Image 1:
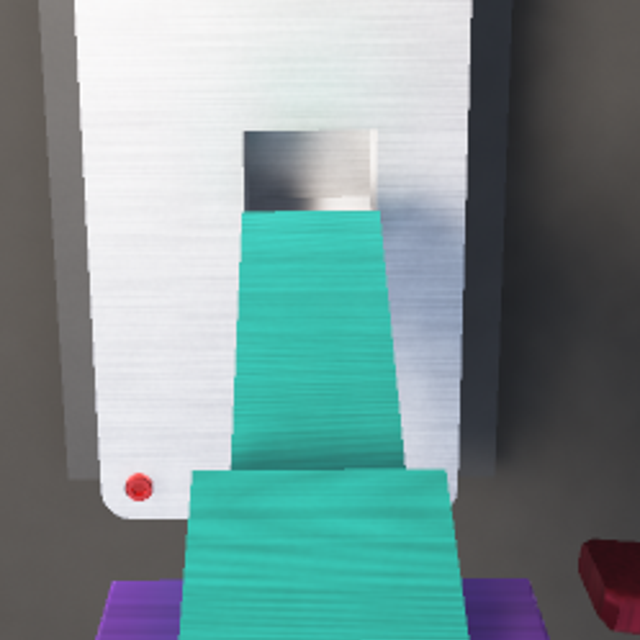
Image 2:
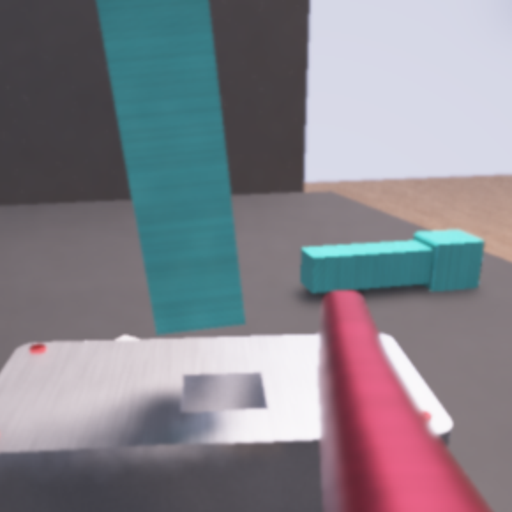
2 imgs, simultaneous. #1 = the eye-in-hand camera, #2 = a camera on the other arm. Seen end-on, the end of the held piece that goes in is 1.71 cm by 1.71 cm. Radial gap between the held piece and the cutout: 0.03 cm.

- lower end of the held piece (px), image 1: (311, 271)
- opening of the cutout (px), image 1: (310, 193)
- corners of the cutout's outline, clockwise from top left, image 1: (242, 131), (377, 129), (376, 255), (245, 256)
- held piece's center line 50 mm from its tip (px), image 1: (317, 499)
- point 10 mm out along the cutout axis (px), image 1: (311, 220)
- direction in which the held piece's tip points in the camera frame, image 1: [0.01, -0.48, 0.88]
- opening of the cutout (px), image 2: (223, 390)
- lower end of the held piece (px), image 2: (201, 314)
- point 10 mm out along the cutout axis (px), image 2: (222, 348)
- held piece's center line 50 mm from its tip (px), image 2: (161, 41)
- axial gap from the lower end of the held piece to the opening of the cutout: 18 mm
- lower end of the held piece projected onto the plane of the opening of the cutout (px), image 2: (204, 391)
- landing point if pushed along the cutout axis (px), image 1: (309, 222)
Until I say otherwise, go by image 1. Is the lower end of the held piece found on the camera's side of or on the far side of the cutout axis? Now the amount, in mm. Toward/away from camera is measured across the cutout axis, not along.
far side, 4 mm
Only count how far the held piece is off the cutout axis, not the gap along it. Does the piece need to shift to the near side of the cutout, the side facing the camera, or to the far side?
near
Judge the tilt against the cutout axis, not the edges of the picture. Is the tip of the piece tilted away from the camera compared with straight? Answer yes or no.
no
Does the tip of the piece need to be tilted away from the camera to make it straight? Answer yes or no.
yes
